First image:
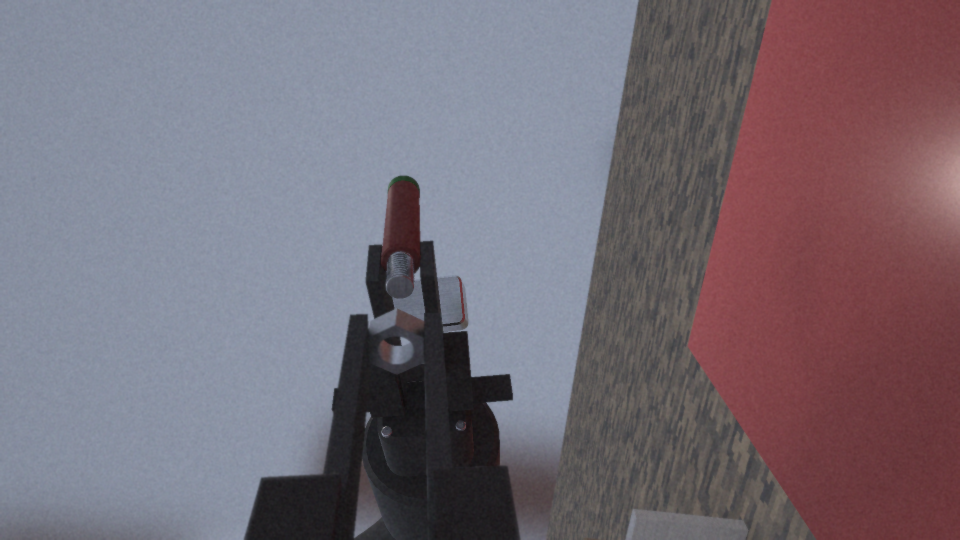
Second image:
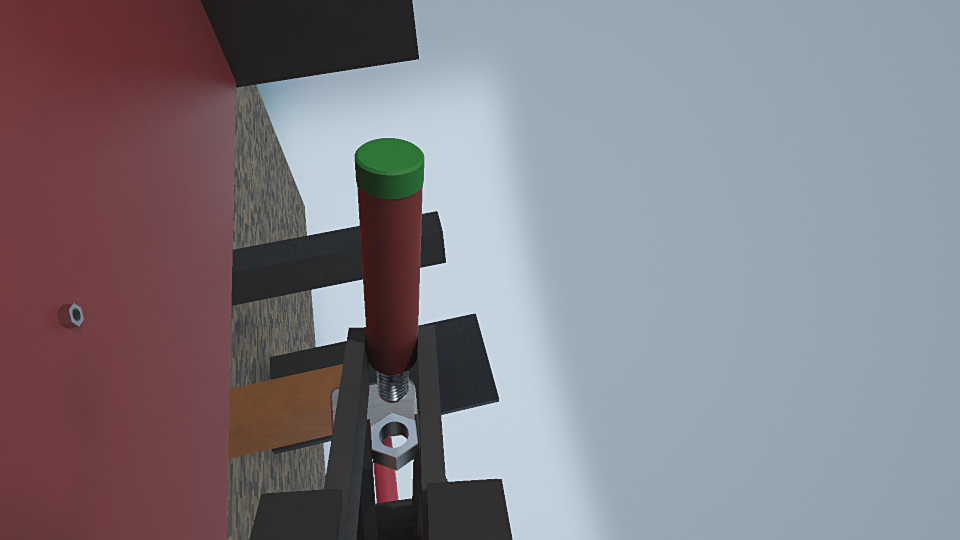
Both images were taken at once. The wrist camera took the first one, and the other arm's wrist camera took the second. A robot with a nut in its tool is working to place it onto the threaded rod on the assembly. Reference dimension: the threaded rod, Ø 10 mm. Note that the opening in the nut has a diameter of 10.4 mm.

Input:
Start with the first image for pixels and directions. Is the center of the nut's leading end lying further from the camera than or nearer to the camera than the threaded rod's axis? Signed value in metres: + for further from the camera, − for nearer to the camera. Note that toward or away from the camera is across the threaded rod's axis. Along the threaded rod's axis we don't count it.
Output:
0.000

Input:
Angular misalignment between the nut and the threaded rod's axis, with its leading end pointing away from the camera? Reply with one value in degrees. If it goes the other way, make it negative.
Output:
0

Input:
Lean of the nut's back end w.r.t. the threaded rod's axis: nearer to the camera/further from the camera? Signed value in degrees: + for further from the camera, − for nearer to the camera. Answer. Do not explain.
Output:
0
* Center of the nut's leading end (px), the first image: [397, 332]
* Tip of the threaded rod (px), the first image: [399, 287]
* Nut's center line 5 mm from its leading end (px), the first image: [396, 343]
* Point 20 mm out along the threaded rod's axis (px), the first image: [398, 321]
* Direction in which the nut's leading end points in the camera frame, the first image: [-0.06, -0.51, 0.86]
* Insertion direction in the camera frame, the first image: [-0.10, -0.51, 0.85]
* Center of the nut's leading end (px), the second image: [393, 434]
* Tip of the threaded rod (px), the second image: [393, 390]
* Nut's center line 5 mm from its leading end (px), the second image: [394, 442]
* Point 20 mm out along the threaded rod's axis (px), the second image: [393, 425]
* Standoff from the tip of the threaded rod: 0.026 m
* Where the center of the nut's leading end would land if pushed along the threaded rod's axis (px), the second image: [393, 390]
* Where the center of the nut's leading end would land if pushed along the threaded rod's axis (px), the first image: [399, 287]
